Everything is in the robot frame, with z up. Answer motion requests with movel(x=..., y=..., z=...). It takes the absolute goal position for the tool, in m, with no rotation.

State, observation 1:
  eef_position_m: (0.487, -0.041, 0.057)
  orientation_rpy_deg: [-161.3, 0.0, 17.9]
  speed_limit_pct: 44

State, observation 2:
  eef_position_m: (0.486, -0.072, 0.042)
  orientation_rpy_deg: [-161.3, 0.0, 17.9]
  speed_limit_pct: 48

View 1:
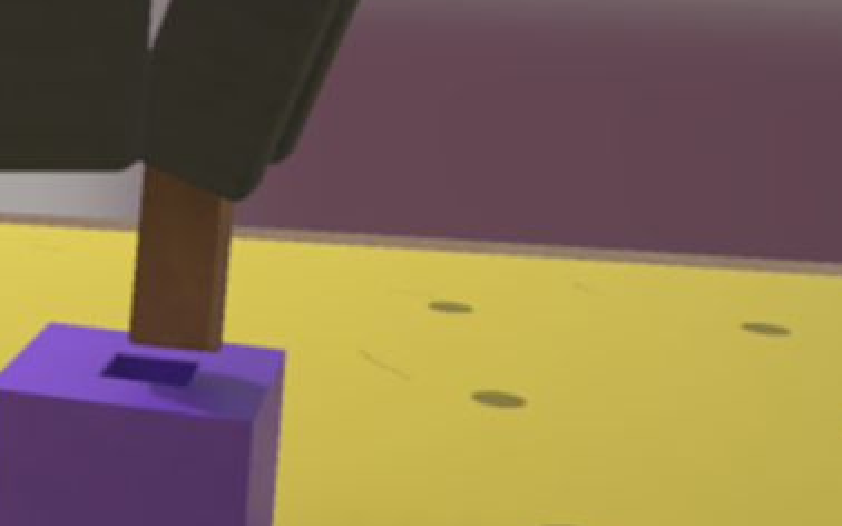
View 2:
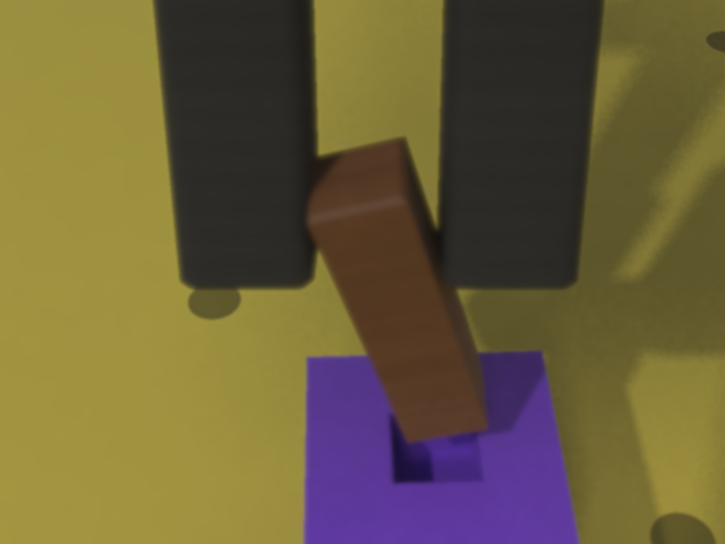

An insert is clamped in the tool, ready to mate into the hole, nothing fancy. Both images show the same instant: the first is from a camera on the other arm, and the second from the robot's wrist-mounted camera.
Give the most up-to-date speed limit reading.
48%

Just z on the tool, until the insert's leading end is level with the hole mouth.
movel(x=0.486, y=-0.072, z=0.039)

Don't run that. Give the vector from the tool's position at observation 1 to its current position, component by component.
(-0.001, -0.031, -0.015)

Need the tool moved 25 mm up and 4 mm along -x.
movel(x=0.482, y=-0.072, z=0.067)
